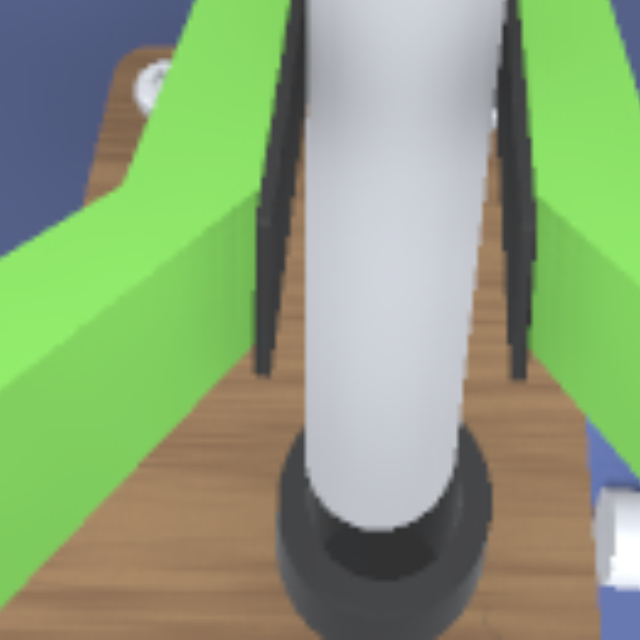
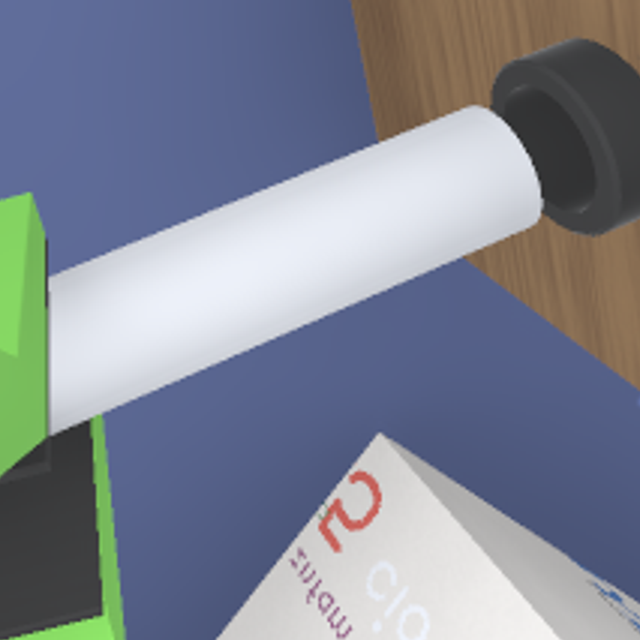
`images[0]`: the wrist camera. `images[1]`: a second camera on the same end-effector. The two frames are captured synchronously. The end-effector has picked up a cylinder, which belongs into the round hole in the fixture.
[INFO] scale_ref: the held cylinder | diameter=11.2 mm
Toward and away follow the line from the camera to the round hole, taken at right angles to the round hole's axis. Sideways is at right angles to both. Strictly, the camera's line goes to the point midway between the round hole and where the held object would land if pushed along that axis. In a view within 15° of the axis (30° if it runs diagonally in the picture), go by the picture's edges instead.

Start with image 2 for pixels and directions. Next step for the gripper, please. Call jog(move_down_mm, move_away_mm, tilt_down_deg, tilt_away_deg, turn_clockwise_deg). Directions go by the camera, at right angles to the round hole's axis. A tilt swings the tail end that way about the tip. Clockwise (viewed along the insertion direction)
jog(0.2, -1.4, -1, 0, 0)
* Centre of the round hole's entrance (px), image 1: (385, 493)
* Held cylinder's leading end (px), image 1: (380, 445)
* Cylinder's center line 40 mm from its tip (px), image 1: (400, 98)
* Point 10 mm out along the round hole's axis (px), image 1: (392, 422)
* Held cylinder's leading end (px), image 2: (497, 166)
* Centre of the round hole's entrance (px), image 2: (547, 148)
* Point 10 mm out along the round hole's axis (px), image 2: (447, 188)
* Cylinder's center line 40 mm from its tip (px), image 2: (73, 344)
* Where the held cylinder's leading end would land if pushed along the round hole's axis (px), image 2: (538, 149)
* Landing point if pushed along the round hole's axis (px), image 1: (378, 474)
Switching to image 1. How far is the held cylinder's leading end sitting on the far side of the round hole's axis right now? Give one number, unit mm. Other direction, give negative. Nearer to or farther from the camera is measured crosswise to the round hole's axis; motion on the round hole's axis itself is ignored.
1
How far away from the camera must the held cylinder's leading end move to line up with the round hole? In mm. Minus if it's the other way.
-1
